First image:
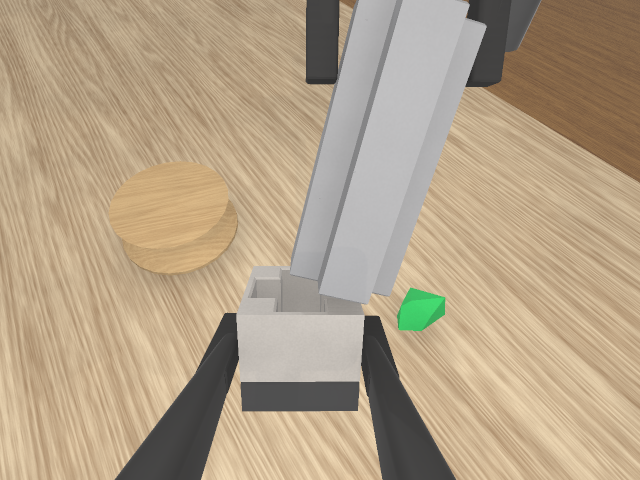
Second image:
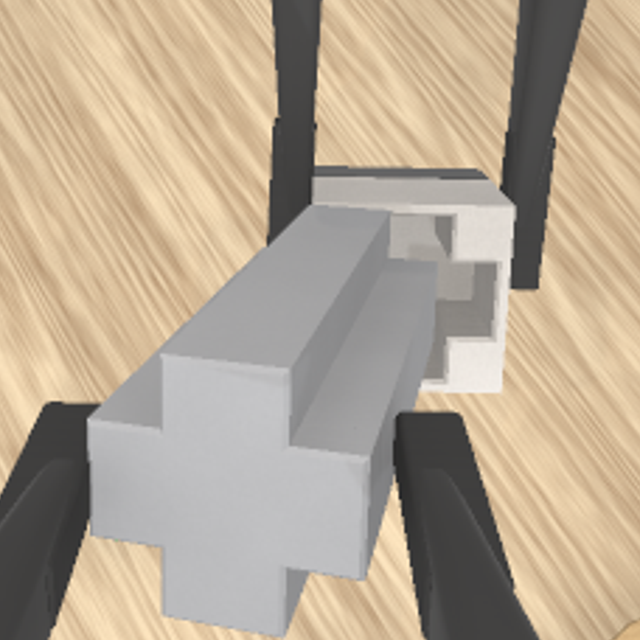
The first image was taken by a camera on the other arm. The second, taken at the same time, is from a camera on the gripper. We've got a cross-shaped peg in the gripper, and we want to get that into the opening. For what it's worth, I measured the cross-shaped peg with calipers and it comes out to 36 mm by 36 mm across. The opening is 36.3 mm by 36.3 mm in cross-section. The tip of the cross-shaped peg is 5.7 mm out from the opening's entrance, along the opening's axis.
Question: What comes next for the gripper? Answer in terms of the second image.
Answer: Tilt the cross-shaped peg's back end 13 degrees right and 4 degrees farther from the camera, pivoting on its tip. Shift the cross-shaped peg 12.0 mm right and 7.0 mm farther from the camera. Then push it straight in.
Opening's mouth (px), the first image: (301,286)
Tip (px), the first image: (337,277)
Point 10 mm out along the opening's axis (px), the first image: (301,262)
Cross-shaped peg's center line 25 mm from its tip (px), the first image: (357,212)
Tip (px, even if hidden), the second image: (348,291)
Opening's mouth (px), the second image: (409,299)
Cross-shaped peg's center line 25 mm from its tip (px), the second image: (323,332)
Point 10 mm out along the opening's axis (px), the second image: (415,316)
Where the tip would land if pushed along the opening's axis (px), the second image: (346,283)
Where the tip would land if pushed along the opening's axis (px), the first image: (337,291)
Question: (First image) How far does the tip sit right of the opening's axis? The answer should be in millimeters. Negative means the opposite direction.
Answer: +13.6
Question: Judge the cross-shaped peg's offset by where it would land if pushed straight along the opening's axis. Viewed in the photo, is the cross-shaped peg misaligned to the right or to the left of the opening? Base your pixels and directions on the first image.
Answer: Right
